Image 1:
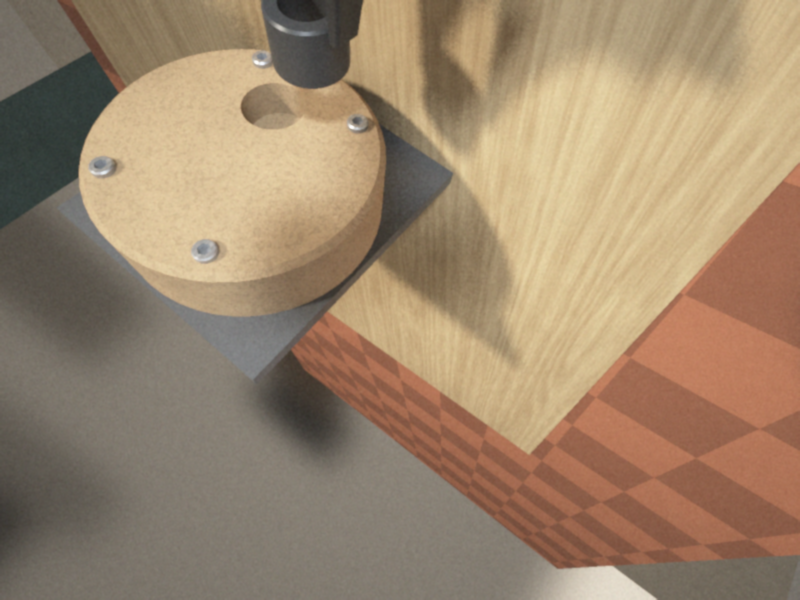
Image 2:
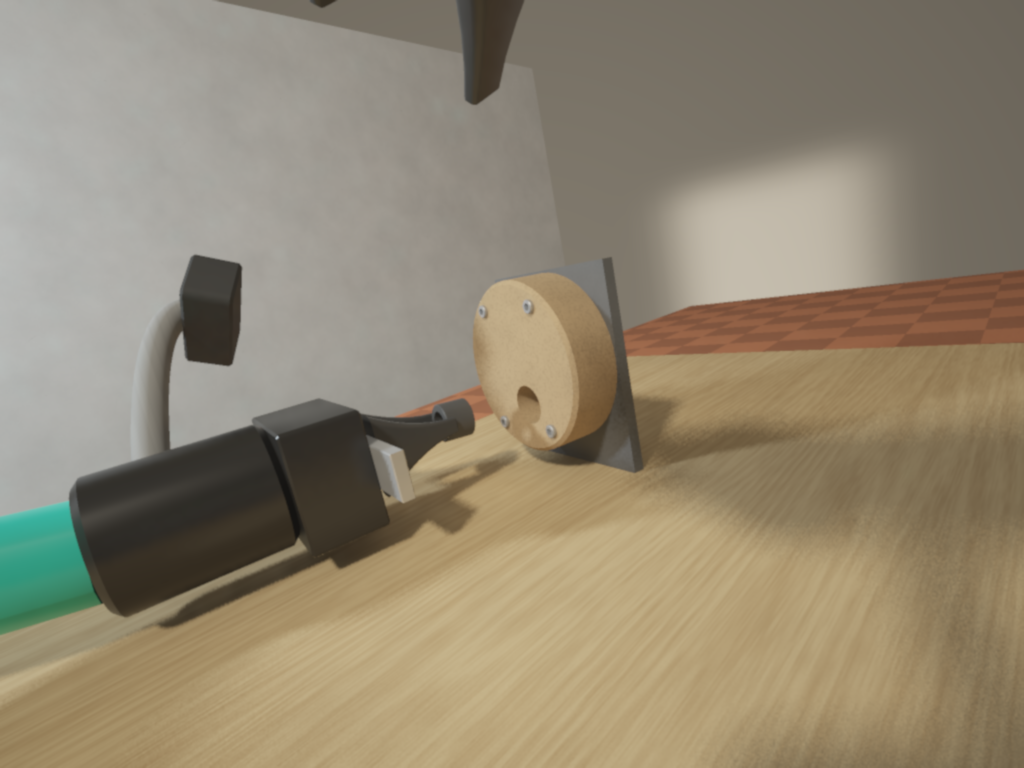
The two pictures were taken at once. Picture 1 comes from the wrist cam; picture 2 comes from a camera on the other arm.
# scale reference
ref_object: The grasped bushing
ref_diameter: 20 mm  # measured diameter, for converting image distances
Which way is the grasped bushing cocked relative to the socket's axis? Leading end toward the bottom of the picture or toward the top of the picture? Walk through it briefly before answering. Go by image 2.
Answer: Leading end at (466, 416)
10 mm back along its center line: (448, 421)
If it were straight, that would be at (449, 422)
The difference has a component of 1.1 px toward the top of the picture
At about 1.94 px/mm, that's 1.1 / 1.94 = 0.6 mm
Its tail end leans asin(0.6 / 10) = 3° that way, so its leading end points toward the bottom of the picture
So: down
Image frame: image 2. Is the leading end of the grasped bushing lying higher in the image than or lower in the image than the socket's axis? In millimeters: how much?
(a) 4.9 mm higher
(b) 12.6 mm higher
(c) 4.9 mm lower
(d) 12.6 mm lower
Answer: a
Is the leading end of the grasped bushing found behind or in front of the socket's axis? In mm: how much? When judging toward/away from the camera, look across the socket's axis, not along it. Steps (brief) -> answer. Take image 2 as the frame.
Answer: Image 2: leading end at (466, 416), socket at (528, 404)
Image 1: leading end at (311, 59), socket at (273, 105)
Let g be the gap along the axis, d the offset away from image 2's camera, and s the offset downward in image 2
s ≈ -4.9 mm
In image 2 it looks 33.0 mm out along the axis: 0.84 g + 0.54 d + 0.01 s = 33.0
In image 1 it looks 9.7 mm out along the axis: 0.74 g - 0.41 d + 0.53 s = 9.7
Solving: g = 27.1 mm, d = 19.0 mm
So: behind, 19.0 mm
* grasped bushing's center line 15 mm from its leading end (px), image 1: (305, 3)
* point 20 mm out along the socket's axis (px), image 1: (261, 48)
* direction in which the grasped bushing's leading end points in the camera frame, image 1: [-0.08, 0.36, 0.93]
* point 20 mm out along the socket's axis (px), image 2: (496, 415)
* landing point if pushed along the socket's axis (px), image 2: (508, 402)
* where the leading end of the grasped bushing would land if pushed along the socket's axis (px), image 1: (319, 136)
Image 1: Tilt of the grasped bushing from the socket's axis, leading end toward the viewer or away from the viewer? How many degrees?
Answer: away, 3°
